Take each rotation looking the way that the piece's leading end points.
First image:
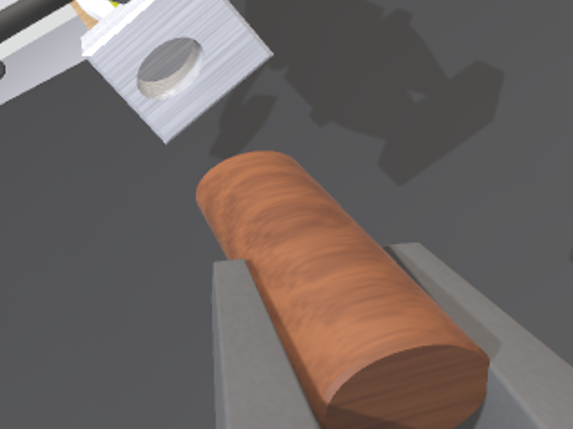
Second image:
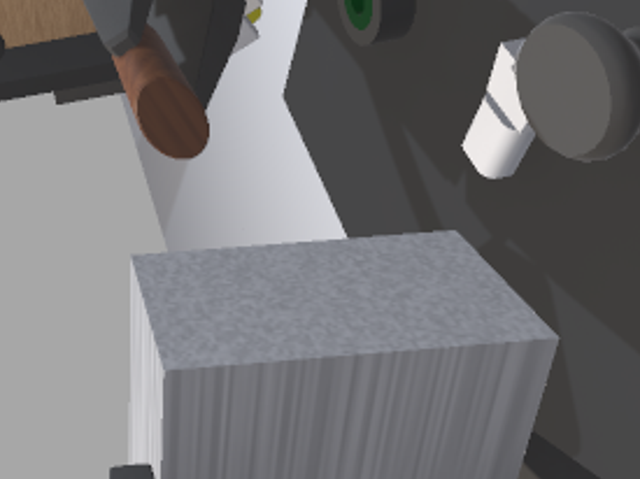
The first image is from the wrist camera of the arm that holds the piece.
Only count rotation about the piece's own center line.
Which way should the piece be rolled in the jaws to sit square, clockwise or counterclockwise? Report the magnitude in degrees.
6.1° clockwise

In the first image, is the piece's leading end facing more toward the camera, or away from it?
Away
